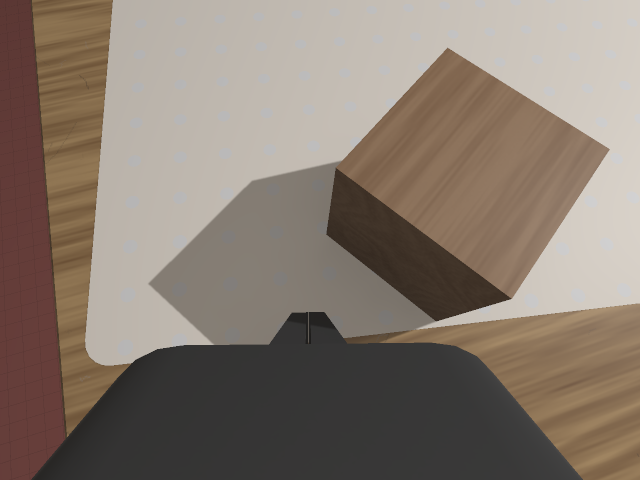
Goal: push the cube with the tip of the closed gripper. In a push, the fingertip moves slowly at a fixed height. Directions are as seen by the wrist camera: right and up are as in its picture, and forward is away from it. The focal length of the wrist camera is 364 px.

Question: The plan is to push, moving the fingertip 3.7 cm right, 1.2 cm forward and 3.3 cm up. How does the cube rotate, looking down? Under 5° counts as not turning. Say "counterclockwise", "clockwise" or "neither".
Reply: neither

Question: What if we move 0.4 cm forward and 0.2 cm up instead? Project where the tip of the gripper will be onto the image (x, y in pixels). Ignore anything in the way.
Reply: (308, 316)

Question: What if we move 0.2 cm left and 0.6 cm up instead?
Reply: (302, 308)
